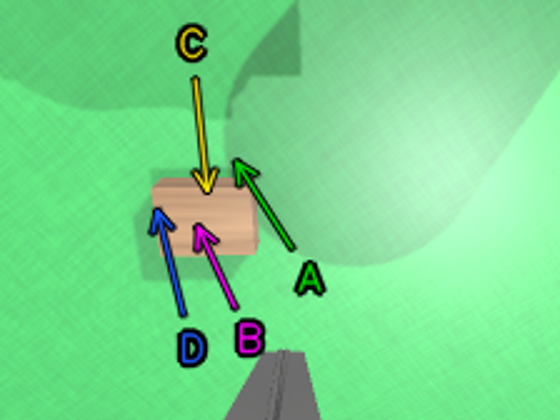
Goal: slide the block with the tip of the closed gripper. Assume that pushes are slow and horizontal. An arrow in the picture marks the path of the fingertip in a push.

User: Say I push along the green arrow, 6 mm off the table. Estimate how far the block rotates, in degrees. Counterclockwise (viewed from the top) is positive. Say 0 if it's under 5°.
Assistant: 24
